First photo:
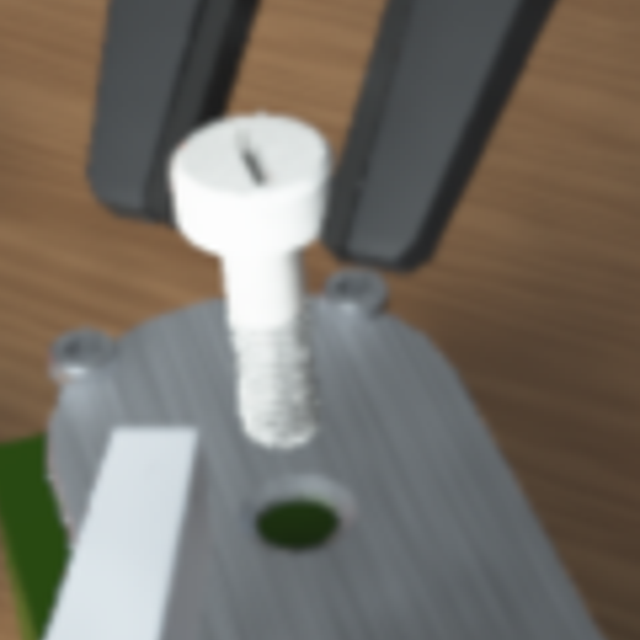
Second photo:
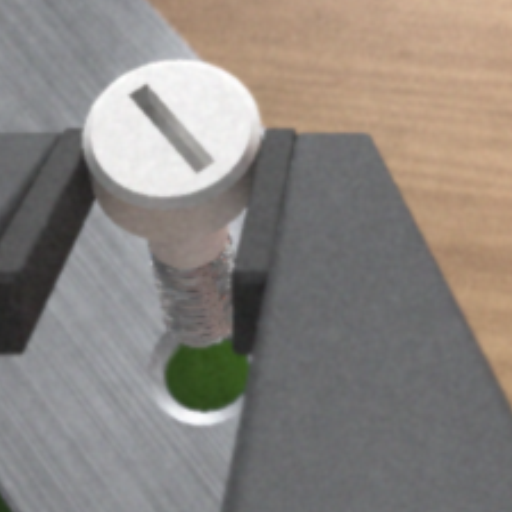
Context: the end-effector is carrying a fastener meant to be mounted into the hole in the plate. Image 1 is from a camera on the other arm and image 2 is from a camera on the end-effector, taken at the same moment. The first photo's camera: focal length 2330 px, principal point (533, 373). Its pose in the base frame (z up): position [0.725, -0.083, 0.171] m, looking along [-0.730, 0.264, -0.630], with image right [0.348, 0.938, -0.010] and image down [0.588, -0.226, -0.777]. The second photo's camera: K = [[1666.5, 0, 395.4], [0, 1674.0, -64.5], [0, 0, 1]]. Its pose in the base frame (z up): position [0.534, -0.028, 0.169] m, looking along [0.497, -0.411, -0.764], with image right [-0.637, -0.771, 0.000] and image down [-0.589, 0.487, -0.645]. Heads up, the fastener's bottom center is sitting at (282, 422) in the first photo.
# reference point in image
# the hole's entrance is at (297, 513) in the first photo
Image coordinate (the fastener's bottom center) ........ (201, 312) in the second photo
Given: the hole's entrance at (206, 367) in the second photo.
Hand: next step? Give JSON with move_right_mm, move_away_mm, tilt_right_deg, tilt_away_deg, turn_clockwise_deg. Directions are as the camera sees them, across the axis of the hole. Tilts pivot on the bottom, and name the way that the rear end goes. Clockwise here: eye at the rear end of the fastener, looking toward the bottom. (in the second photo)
{"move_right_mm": -0.4, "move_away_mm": 0.1, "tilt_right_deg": -1, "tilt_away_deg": 0, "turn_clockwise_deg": 0}
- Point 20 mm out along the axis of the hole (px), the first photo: (277, 314)
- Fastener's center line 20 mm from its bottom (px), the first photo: (258, 210)
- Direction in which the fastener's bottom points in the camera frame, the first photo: [0.02, 0.78, 0.63]
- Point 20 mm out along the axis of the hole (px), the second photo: (181, 240)
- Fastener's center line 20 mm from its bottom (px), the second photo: (177, 168)
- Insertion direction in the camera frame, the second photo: [0.00, 0.64, 0.76]
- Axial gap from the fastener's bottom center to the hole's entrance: 9.3 mm
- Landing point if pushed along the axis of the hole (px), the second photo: (212, 368)
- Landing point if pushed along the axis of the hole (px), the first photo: (292, 512)
